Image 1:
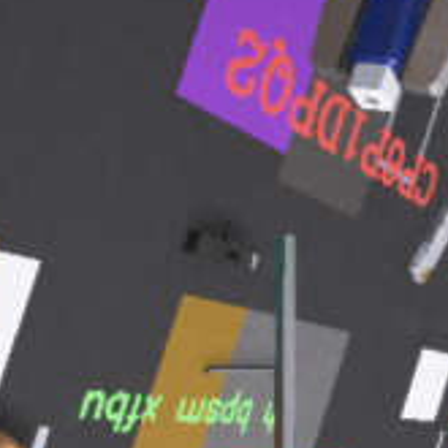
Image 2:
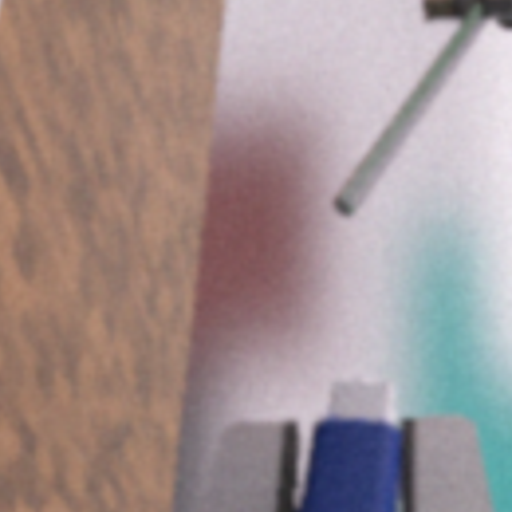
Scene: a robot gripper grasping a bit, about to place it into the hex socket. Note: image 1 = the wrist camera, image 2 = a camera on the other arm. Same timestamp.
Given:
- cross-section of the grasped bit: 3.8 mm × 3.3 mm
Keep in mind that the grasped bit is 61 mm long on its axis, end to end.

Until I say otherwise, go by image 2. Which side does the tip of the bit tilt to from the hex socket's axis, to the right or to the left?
Left

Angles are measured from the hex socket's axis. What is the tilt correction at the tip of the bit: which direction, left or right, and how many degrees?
Right, 20°

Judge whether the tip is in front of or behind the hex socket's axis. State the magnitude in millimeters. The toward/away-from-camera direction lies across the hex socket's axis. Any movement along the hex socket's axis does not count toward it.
Behind, 3.0 mm

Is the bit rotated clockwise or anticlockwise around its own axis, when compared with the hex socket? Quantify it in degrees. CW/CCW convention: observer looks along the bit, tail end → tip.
Can't tell exactly from this view: somewhere between 27° clockwise and 17° anticlockwise. I'd look again from closer, or from another side.
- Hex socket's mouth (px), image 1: (370, 100)
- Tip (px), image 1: (285, 237)
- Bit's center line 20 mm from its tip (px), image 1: (285, 343)
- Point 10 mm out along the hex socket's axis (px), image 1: (354, 148)
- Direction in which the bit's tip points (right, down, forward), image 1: [-0.03, -0.92, 0.39]
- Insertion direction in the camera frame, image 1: [0.29, -0.93, 0.23]
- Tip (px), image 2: (342, 209)
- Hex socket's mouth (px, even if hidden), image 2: (365, 395)
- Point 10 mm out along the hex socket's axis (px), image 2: (375, 324)
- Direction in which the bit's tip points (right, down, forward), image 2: [-0.43, 0.63, -0.65]
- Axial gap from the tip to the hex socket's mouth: 29.7 mm
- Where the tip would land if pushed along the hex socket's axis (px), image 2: (308, 401)
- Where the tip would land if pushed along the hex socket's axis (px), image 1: (334, 92)
